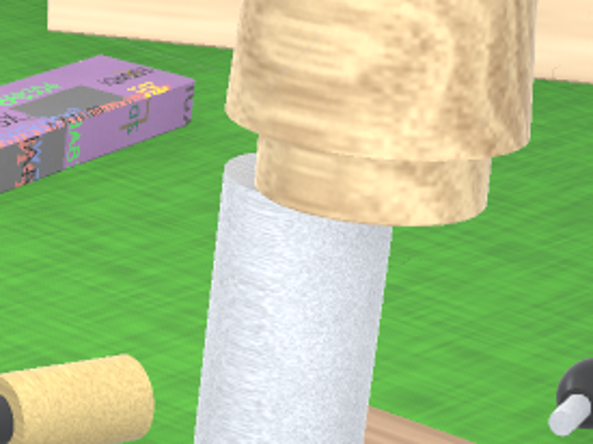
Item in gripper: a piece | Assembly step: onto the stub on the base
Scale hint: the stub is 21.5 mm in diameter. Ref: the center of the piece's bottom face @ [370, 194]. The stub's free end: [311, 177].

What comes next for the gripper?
Tilt the piece's top 2° toward the viewer, pivoting on its lower end. Shift the piece 7.4 mm to the left and 6.8 mm away from the viewer. Then slide it straight on.

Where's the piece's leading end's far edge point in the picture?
[372, 166]

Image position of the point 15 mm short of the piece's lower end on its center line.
[382, 71]

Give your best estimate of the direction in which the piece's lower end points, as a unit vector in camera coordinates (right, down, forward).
[-0.09, 0.91, 0.40]

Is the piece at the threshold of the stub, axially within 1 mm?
yes

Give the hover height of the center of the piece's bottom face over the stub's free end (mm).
0.8

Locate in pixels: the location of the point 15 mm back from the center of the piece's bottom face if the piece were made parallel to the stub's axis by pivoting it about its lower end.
[386, 72]

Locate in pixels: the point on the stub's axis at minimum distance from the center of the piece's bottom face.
[311, 171]
